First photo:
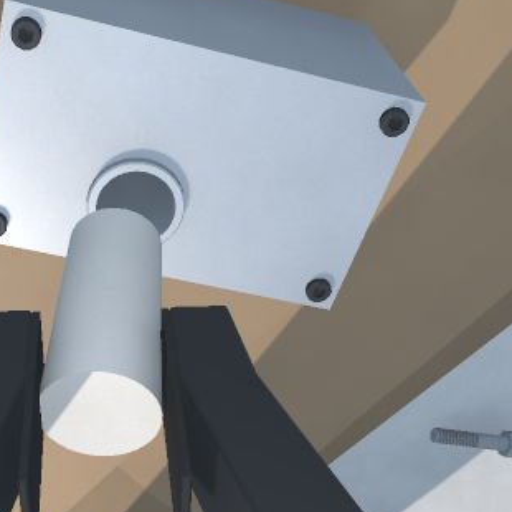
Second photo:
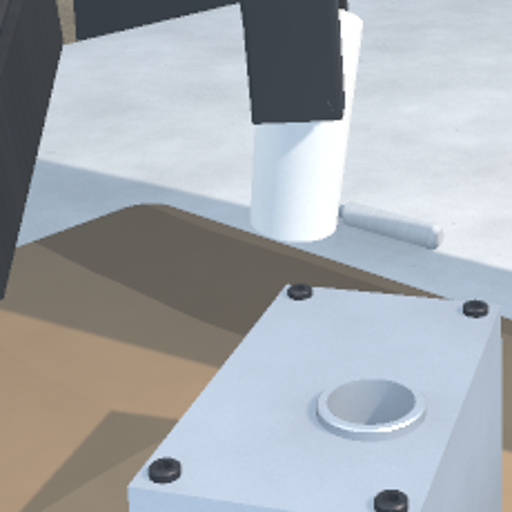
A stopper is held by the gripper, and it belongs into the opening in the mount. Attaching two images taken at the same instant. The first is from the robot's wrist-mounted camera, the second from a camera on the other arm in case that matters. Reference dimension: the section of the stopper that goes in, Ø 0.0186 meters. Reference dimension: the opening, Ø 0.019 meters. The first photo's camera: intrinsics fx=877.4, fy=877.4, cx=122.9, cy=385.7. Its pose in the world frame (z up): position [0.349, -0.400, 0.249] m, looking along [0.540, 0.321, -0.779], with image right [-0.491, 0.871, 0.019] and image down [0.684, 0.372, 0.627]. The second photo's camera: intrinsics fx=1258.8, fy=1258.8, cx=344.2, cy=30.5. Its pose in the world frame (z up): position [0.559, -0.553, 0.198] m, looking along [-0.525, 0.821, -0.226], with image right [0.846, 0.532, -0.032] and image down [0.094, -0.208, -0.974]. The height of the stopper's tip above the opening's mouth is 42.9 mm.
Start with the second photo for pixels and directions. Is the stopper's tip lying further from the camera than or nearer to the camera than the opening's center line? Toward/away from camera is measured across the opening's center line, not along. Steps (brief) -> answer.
The second photo: tip at x=293, y=221, opening at x=371, y=401
The first photo: tip at x=115, y=246, opening at x=135, y=208
Let g be the gap along the axis, d the offset away from the second photo's camera, and s the offset to the right in the second photo
s ≈ -14.7 mm
In the second photo it looks 35.1 mm out along the axis: 0.87 g + 0.49 d + 0.01 s = 35.1
In the first photo it looks -4.3 mm across the axis (right is positive): 1.0 d + 0.01 s = -4.3
Solving: g = 42.9 mm, d = -4.2 mm
Answer: nearer
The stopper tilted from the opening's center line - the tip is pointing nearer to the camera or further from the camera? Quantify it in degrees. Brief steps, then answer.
Tip at x=293, y=221
20 mm back along its center line: x=301, y=129
If it were straight, that would be at x=289, y=126
The difference has a component of 2.5 px nearer to the camera
At about 1.52 px/mm, that's 2.5 / 1.52 = 1.6 mm
Its tail end leans asin(1.6 / 20) = 5° that way, so its tip points further from the camera
Answer: further, 5°
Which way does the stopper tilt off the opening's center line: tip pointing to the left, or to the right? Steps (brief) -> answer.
Tip at x=293, y=221
20 mm back along its center line: x=301, y=129
If it were straight, that would be at x=289, y=126
The difference has a component of 12.7 px to the right
At about 5.07 px/mm, that's 12.7 / 5.07 = 2.5 mm
Its tail end leans asin(2.5 / 20) = 7° that way, so its tip points to the left
Answer: left
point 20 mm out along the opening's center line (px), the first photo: x=138, y=251
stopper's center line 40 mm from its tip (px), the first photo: x=100, y=402
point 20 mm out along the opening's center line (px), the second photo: x=368, y=314
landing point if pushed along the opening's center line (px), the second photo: x=301, y=414
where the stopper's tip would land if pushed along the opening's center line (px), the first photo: x=113, y=151
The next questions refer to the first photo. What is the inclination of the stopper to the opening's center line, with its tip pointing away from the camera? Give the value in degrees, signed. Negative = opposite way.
-7
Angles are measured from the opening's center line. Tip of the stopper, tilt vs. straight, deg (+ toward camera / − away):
7°
